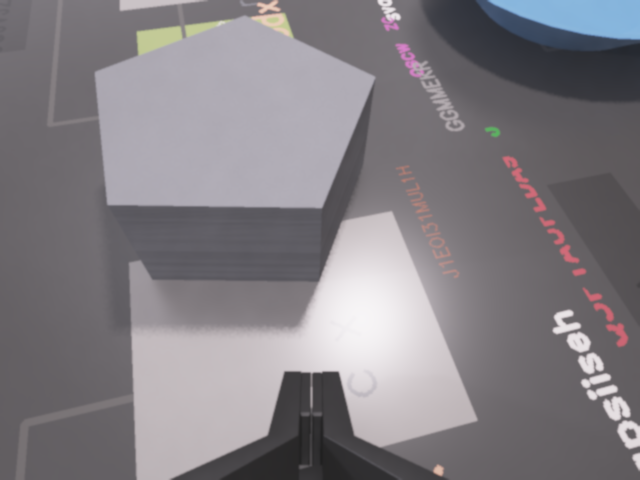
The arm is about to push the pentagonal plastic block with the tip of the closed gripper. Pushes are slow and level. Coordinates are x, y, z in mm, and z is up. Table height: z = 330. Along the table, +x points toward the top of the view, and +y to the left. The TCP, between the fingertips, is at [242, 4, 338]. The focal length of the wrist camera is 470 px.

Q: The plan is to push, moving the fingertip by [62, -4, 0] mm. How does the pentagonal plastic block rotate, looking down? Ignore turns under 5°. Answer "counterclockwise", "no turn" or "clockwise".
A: counterclockwise
